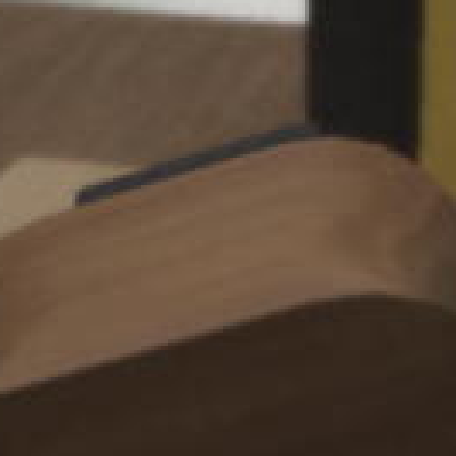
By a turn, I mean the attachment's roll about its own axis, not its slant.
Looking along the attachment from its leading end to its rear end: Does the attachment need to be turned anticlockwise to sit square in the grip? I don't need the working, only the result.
yes

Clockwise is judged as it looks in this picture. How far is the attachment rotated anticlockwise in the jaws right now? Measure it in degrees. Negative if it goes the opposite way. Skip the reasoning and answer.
16.1

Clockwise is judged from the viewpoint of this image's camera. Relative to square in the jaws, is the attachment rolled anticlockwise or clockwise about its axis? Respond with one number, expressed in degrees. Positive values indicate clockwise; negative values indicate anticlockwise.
-16.1
